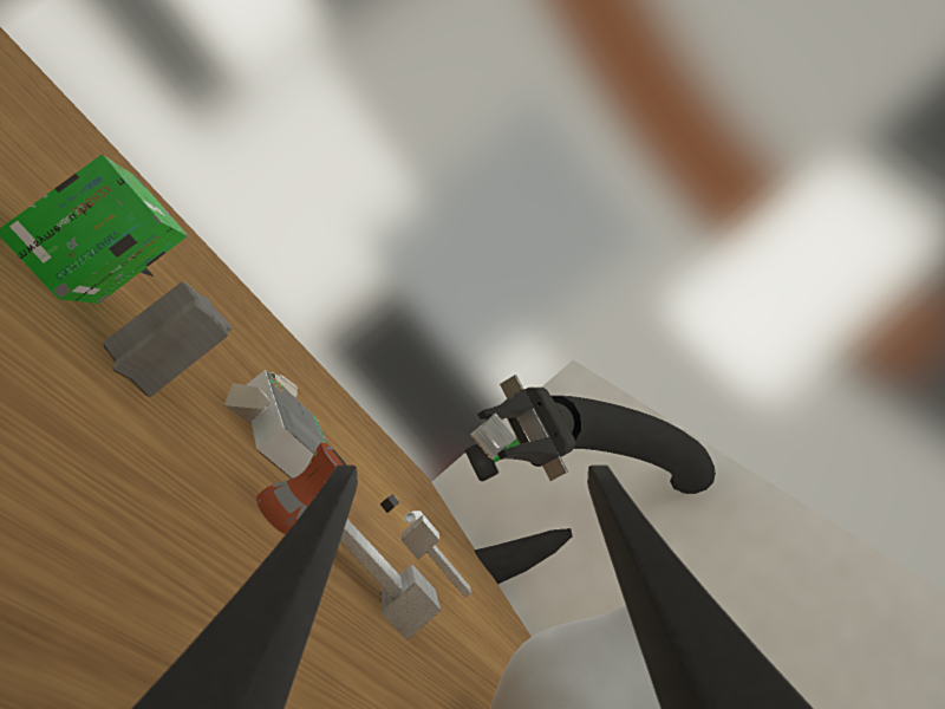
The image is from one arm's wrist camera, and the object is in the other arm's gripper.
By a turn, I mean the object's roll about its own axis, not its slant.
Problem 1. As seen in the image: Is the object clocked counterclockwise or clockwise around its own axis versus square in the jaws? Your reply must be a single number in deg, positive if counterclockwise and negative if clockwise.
14
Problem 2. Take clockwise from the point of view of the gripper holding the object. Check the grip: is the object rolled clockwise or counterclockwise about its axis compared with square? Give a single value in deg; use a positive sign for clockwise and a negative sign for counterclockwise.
14
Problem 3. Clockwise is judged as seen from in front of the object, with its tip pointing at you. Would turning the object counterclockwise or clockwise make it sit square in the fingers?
clockwise
